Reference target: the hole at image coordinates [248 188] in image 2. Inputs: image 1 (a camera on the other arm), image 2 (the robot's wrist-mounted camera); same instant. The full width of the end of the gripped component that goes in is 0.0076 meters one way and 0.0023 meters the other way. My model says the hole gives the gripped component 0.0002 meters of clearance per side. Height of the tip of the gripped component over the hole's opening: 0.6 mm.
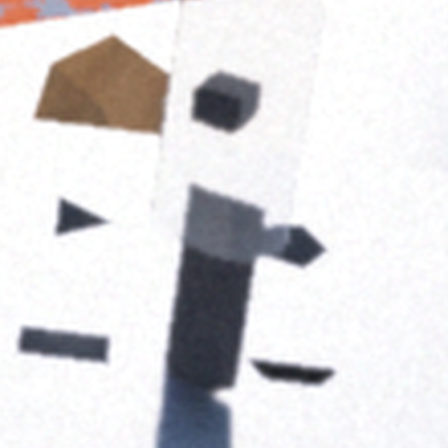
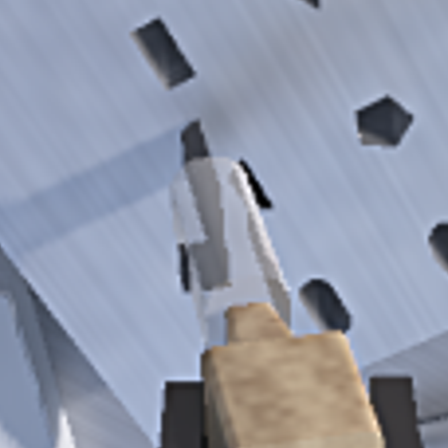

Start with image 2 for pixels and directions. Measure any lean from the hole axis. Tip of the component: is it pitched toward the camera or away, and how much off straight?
Away, 5°
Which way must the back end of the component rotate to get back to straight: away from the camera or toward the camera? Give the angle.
Away from the camera, 5°
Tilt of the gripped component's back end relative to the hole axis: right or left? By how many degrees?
right, 9 degrees
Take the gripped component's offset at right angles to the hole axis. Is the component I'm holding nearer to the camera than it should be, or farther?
It's nearer than it should be.
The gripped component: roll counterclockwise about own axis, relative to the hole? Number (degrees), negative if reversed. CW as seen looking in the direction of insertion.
-27
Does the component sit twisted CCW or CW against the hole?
It sits twisted 27° CW.
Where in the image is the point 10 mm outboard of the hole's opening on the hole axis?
[250, 232]
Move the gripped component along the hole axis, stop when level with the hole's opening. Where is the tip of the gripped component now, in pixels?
[191, 144]
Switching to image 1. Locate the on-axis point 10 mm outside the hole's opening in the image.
[309, 291]
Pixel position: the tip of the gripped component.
[194, 379]
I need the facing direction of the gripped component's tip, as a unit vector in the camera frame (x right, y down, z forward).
[-0.08, 0.89, 0.46]
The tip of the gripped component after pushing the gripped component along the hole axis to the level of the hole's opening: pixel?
[193, 384]
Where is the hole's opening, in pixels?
[292, 373]
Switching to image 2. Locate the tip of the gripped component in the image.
[191, 147]
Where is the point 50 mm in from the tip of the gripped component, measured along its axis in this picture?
[260, 364]
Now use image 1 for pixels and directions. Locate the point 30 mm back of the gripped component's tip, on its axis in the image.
[240, 84]
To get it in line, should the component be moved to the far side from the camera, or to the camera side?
To the far side from the camera, 4.2 mm.
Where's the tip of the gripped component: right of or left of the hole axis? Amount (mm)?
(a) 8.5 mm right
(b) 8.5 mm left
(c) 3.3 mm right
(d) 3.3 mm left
b
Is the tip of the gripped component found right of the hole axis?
no
